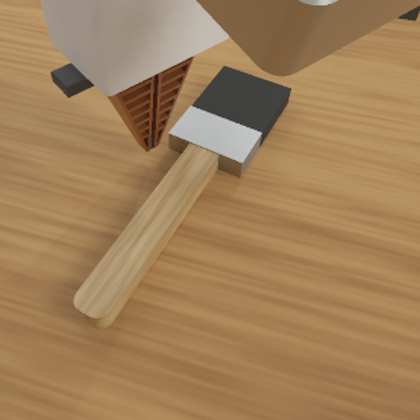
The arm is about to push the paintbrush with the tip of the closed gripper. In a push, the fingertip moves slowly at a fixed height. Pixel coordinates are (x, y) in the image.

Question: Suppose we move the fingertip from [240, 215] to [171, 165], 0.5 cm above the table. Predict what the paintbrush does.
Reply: It slides, and turns clockwise by about 20° (seen from above).
